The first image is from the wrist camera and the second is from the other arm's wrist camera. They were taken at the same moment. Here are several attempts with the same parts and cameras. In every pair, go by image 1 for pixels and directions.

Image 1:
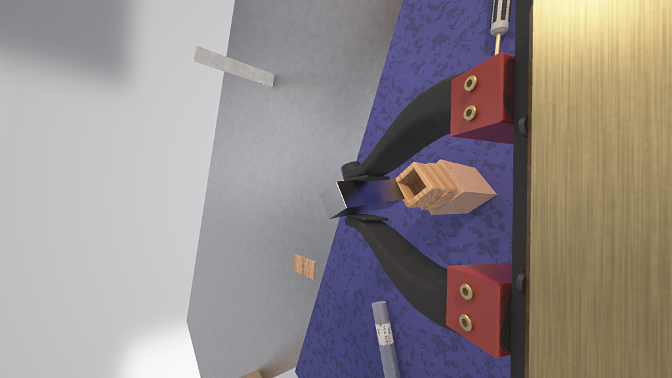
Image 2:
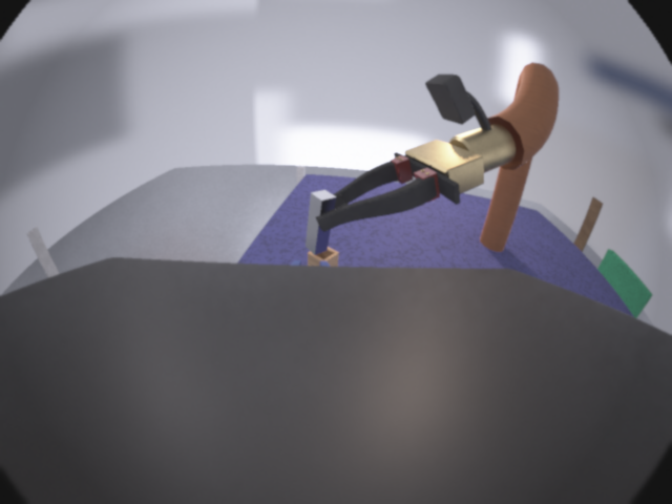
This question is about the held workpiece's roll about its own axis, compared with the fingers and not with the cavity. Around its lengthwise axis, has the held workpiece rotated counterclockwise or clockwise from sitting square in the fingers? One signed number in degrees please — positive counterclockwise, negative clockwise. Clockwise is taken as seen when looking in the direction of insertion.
27
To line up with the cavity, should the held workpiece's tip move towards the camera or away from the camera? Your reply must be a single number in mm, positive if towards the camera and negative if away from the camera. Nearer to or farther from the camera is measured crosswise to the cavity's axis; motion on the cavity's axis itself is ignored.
9.4
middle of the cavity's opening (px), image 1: (410, 184)
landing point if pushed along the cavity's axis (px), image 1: (400, 193)

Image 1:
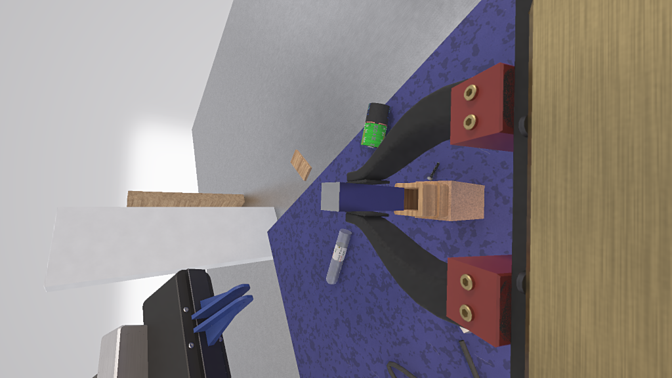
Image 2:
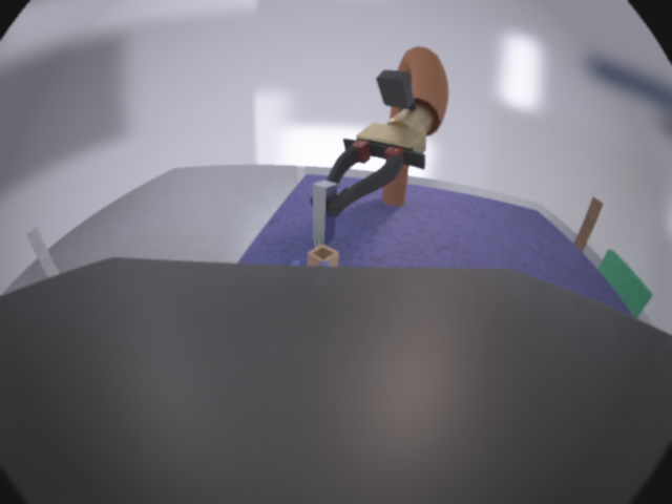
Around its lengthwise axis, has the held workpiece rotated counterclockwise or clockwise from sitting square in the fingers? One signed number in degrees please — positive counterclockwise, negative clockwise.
0
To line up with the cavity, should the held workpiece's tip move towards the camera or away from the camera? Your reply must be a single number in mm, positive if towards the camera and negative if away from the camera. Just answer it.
0.0
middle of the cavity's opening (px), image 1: (407, 199)
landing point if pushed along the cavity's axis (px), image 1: (407, 199)

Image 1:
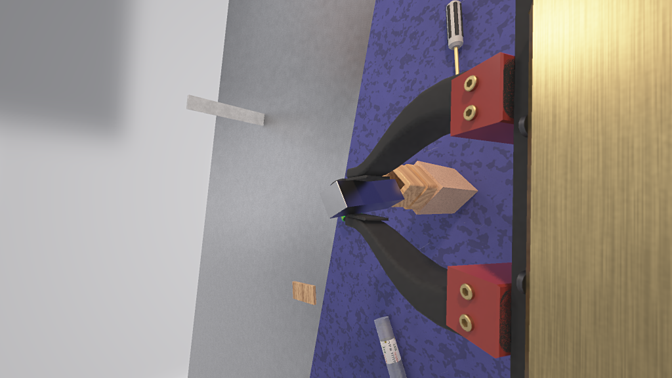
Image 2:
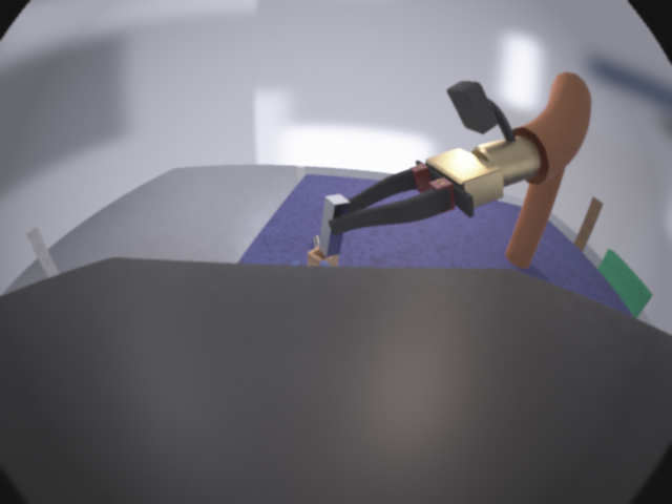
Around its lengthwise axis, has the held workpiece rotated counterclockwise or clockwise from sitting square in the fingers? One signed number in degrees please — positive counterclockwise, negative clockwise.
28
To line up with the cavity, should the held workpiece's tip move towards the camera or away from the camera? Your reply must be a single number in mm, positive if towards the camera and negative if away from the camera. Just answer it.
-6.7
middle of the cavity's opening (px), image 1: (390, 185)
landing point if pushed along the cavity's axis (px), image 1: (396, 194)
